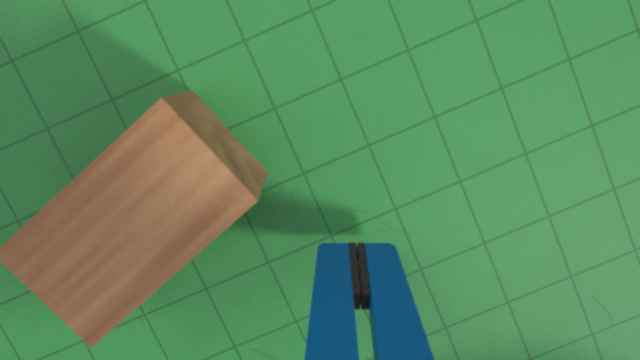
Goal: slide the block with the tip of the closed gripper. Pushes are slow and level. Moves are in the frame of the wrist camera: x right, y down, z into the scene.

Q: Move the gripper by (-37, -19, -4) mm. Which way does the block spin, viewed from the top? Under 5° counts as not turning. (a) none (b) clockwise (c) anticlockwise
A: c

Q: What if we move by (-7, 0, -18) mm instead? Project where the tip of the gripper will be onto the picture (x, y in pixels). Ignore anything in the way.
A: (321, 261)
